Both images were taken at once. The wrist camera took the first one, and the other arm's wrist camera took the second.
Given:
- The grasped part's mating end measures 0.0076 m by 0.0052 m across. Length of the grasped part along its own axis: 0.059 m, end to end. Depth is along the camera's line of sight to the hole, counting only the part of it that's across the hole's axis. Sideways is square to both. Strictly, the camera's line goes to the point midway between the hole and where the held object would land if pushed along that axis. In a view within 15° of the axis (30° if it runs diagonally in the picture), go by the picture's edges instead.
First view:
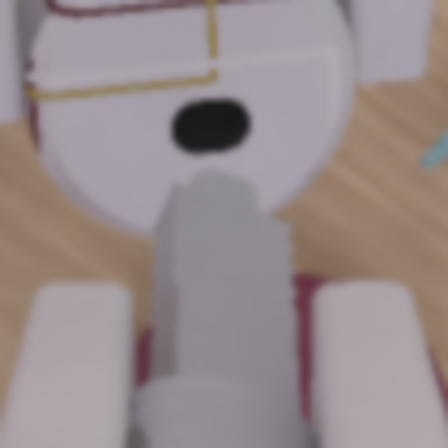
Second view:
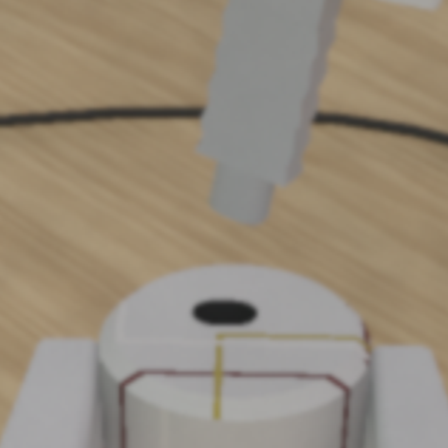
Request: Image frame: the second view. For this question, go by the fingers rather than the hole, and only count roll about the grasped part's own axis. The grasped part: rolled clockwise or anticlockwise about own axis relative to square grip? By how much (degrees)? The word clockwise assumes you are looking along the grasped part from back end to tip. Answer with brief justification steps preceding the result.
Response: Across its tip, its midline runs from [210, 199] to [265, 222]
Square in the fingers, that would run from [207, 204] to [268, 216]
So it's rolled about 23° clockwise
Answer: clockwise, 23°
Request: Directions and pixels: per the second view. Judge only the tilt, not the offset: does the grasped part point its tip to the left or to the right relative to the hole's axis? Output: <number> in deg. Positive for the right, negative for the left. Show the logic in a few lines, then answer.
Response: Tip at [237, 210]
20 mm back along its center line: [272, 58]
If it were straight, that would be at [241, 55]
The difference has a component of 31.0 px to the right
At about 8.8 px/mm, that's 31.0 / 8.8 = 3.5 mm
Its back end leans asin(3.5 / 20) = 10° that way, so its tip points to the left
Answer: -10
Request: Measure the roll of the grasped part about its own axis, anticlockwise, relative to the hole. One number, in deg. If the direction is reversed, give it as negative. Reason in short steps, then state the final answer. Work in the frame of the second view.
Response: Across its tip, its midline runs from [210, 199] to [265, 222]
Matched to the hole, that would run from [207, 205] to [268, 216]
So it's rolled about 25° clockwise
Answer: -25
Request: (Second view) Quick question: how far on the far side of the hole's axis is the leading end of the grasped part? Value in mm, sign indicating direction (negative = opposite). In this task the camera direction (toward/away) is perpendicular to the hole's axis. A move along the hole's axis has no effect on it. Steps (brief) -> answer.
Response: The second view: tip at [237, 210], hole at [224, 312]
The first view: tip at [222, 196], hole at [210, 126]
Let g be the gap along the axis, d the offset away from the second view's camera, and s the offset to the right in the second view
s ≈ 1.4 mm
In the second view it looks 12.3 mm out along the axis: 0.84 g + 0.54 d = 12.3
In the first view it looks 6.6 mm out along the axis: 0.44 g + 0.85 d - 0.29 s = 6.6
Solving: g = 14.0 mm, d = 1.0 mm
Answer: 1.0
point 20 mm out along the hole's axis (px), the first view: [247, 212]
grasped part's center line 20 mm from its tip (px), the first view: [223, 295]
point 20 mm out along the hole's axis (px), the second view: [227, 169]
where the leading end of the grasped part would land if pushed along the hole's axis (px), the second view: [235, 308]
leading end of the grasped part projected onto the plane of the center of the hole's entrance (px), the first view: [198, 137]
